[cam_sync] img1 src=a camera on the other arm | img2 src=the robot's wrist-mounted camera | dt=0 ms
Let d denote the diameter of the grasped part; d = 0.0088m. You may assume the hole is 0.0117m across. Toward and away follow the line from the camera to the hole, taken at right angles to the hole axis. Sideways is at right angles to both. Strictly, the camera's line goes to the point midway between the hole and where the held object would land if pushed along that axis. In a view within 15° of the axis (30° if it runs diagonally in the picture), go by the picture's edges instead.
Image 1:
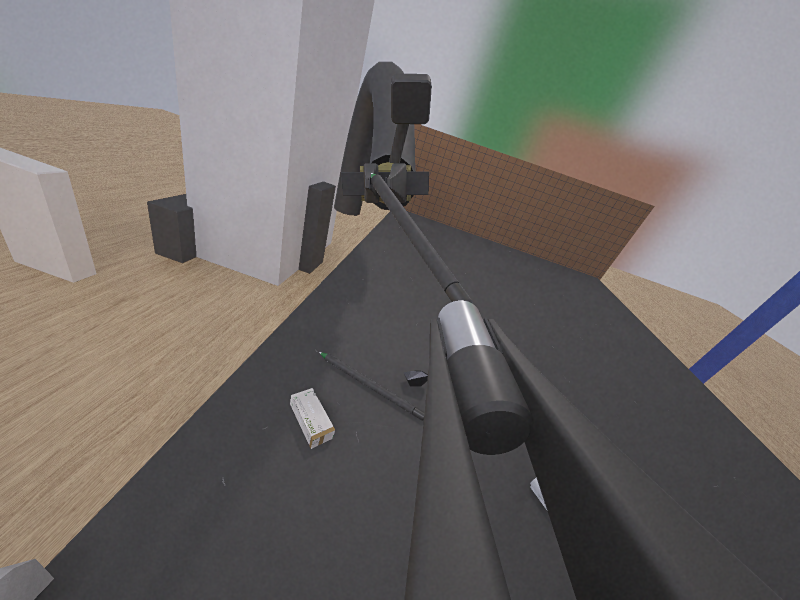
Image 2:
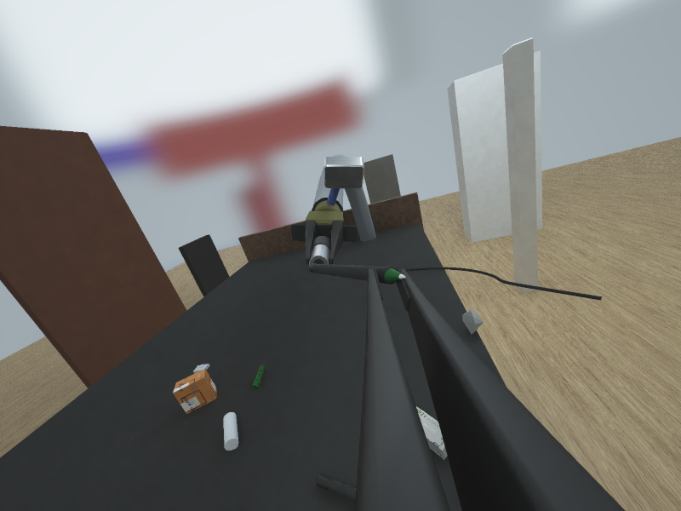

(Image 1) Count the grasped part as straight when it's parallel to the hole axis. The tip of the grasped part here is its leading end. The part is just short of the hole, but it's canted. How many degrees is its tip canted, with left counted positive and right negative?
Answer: -14°
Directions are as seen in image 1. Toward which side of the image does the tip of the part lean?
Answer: Right
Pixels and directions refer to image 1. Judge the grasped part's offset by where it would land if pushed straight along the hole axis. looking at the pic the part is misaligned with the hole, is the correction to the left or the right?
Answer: to the left
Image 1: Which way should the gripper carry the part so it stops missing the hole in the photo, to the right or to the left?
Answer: It should carry it to the left.
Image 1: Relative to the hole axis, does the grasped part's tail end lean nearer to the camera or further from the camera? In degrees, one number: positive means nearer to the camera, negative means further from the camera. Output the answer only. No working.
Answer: +30
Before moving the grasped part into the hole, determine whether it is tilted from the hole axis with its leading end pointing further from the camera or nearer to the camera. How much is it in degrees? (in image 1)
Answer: Further, 30°
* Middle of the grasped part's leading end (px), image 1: x=465, y=306
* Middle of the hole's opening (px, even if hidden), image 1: x=458, y=318
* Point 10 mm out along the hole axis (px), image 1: x=455, y=307
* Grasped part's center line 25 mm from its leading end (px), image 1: x=442, y=273
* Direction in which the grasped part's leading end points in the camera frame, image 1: [0.40, 0.73, -0.56]
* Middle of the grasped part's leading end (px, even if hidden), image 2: x=312, y=268
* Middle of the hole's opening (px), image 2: x=318, y=264
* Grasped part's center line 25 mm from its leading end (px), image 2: x=321, y=268
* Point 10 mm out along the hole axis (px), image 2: x=318, y=268
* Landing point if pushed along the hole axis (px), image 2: x=313, y=263
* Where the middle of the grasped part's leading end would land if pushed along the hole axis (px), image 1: x=470, y=317
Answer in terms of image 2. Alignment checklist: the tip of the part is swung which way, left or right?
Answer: left
